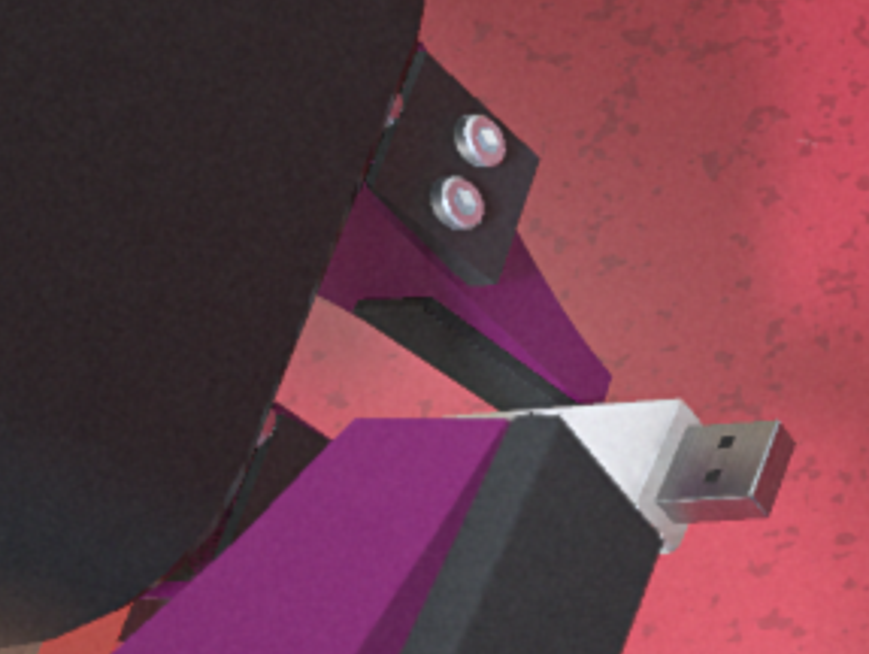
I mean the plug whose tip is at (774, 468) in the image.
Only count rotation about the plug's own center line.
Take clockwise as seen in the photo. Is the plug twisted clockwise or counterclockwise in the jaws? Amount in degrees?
clockwise, 13°
